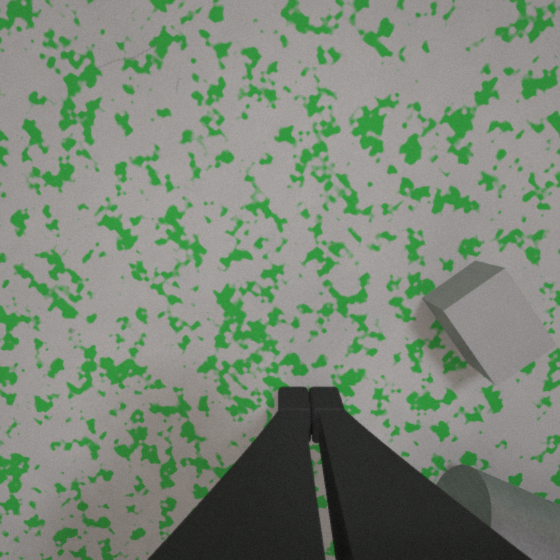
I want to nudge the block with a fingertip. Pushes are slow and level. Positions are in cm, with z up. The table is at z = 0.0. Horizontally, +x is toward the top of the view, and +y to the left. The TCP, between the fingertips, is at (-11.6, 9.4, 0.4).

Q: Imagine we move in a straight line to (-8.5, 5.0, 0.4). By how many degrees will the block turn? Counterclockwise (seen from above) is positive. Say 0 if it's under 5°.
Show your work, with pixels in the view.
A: The push goes from (308, 402) to (449, 311).
In the view, it goes mostly right.
The center of mass is at (485, 320). Projected to the push's height, it's at (477, 316).
The push's line passes above the center of mass.
Pushing right, above the center of mass, turns it clockwise.
Answer: -35
